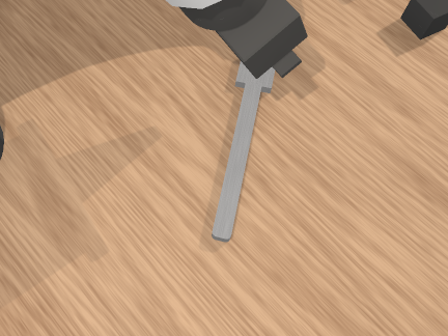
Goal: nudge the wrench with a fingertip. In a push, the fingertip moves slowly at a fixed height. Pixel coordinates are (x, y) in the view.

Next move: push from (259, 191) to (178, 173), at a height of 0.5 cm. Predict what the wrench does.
It slides, and turns clockwise by about 35° (seen from above).

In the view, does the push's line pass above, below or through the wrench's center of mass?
Below it

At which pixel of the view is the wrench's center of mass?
(243, 131)
